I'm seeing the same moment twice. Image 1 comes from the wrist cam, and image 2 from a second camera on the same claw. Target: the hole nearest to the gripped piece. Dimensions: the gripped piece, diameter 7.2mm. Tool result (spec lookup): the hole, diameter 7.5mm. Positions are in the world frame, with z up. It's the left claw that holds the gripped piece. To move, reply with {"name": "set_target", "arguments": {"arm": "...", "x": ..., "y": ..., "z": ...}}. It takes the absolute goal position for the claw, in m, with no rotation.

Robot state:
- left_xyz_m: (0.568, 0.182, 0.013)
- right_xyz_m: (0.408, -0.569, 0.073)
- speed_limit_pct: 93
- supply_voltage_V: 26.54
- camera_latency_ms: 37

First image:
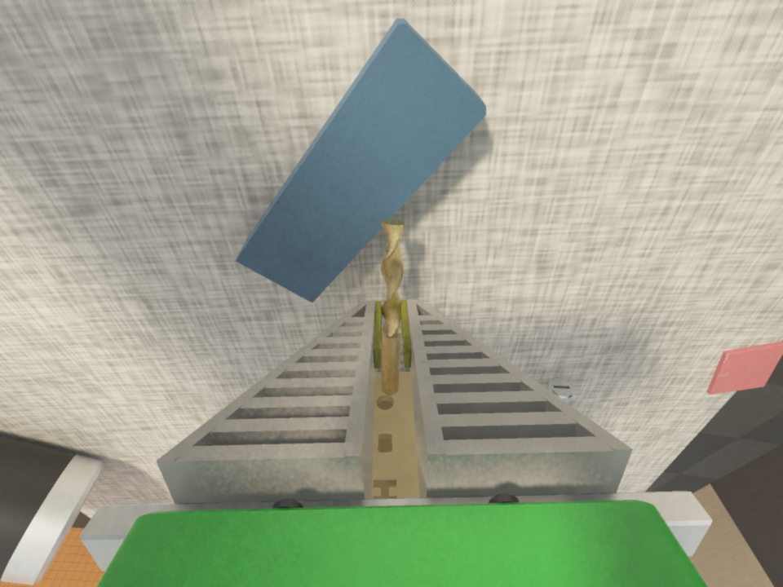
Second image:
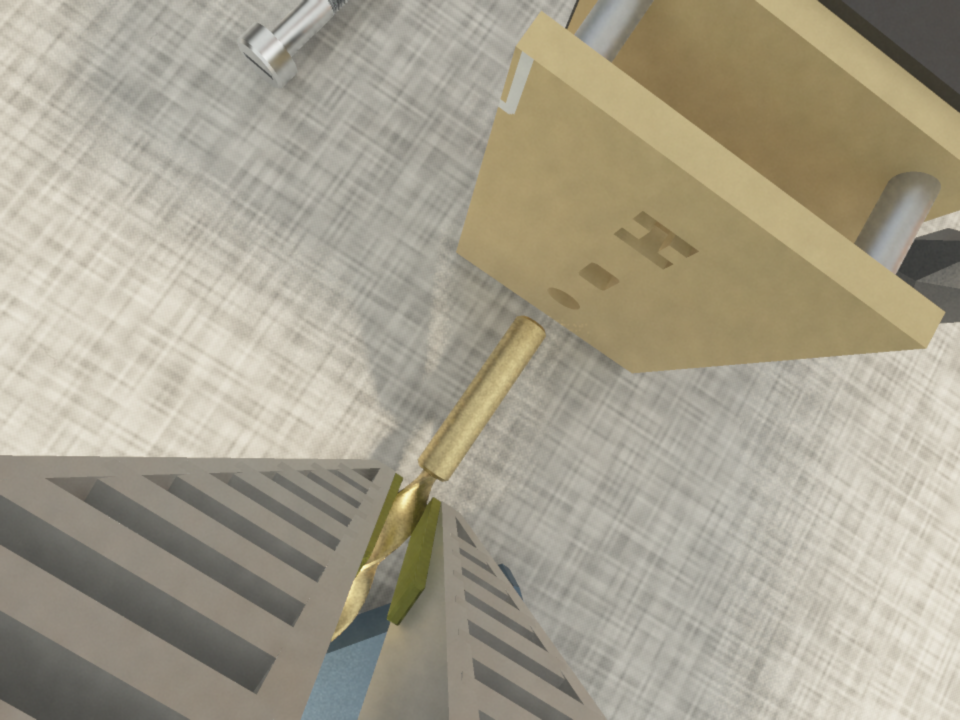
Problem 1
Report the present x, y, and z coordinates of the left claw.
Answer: (0.568, 0.182, 0.013)
